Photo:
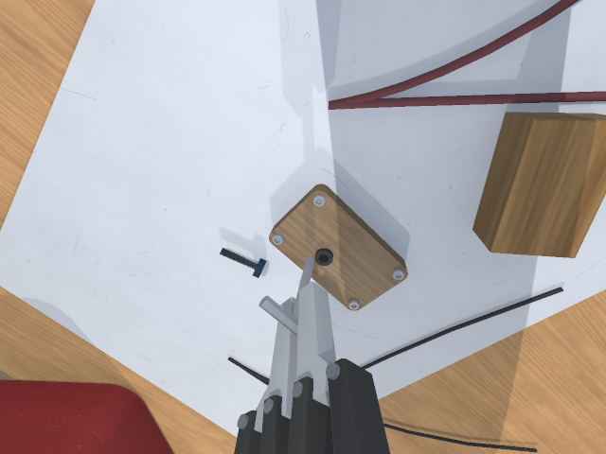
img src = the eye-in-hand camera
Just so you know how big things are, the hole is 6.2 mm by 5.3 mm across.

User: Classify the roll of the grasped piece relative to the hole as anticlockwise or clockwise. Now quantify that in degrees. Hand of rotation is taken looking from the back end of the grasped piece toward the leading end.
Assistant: Can't tell exactly from this view: somewhere between 6.0 deg clockwise and 24.0 deg anticlockwise. A closer look or another angle would help.
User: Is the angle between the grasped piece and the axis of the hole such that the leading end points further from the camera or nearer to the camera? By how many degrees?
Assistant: 0.0 deg
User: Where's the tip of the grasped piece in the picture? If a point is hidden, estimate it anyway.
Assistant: (310,259)
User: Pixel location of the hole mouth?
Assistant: (323,258)
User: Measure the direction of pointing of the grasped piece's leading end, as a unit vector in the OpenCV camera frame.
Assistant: [0.14, -0.44, 0.89]
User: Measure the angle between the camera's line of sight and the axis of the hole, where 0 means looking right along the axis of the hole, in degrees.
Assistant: 33.0
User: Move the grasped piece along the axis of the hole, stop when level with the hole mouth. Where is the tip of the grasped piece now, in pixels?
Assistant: (310,256)
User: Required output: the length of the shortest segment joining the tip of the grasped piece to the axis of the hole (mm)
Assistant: 7.6
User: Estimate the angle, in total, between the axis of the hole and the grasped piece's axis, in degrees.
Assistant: 0.0
